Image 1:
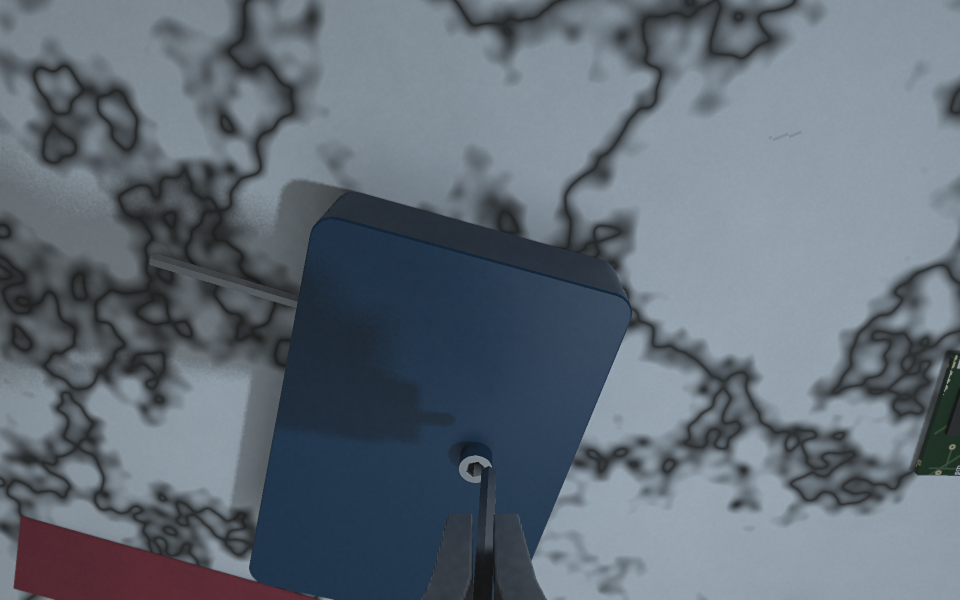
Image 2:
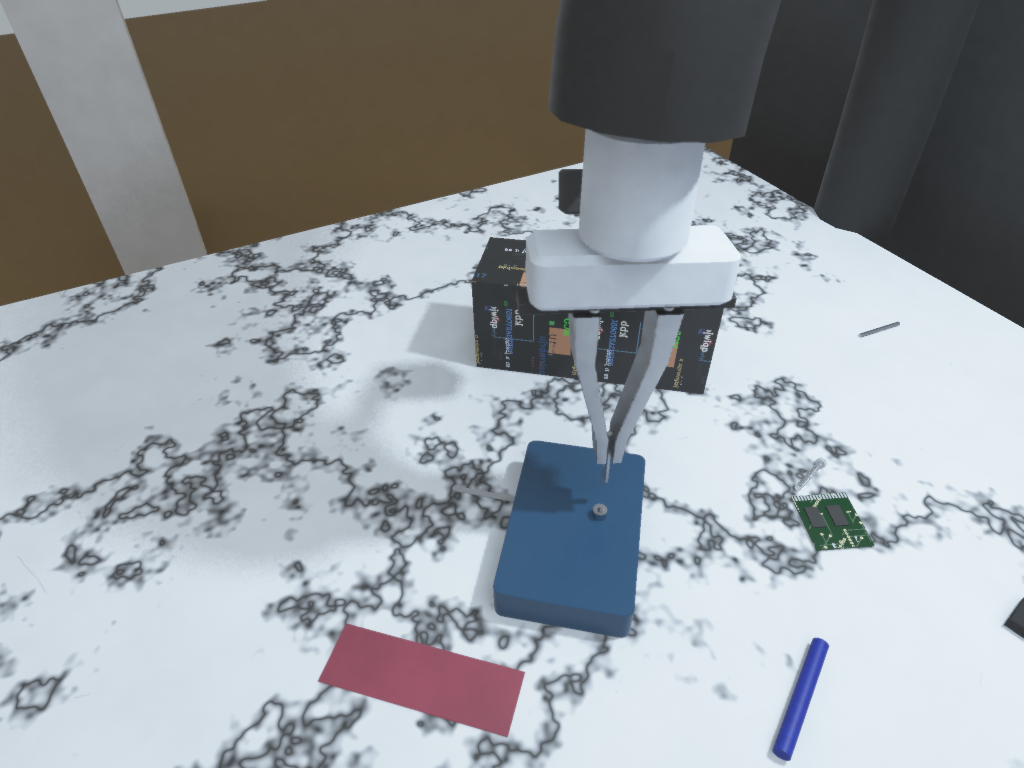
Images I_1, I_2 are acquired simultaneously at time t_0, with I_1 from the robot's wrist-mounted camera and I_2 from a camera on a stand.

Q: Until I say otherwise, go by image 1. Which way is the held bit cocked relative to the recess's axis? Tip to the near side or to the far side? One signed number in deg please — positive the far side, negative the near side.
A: -1
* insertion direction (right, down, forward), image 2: [0.01, 0.75, 0.67]
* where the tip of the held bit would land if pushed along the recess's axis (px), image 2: (603, 495)
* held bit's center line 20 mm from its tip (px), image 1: (485, 538)
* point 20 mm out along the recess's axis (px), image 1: (472, 527)
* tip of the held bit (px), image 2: (604, 481)
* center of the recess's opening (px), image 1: (475, 469)
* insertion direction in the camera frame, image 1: [0.03, -0.40, 0.92]
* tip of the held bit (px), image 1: (488, 472)
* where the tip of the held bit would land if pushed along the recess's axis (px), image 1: (489, 436)

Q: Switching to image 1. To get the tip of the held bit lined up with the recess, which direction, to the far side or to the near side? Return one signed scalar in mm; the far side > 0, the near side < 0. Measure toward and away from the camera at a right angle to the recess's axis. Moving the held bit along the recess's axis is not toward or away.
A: 9.9

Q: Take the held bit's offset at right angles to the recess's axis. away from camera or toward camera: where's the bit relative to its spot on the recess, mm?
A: toward camera, 9.9 mm

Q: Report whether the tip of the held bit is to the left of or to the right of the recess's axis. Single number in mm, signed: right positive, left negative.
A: 3.1

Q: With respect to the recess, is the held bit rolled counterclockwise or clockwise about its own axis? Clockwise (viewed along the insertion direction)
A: counterclockwise

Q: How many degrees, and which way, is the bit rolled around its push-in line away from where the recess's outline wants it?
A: 16° counterclockwise.
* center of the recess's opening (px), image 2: (600, 509)
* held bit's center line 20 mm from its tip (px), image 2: (606, 458)

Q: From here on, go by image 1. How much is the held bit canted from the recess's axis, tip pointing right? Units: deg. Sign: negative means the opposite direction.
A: 1

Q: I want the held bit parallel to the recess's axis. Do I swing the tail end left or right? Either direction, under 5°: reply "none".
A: none
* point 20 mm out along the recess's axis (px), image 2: (602, 487)

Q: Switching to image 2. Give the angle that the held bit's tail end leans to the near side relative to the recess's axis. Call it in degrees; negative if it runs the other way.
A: 1
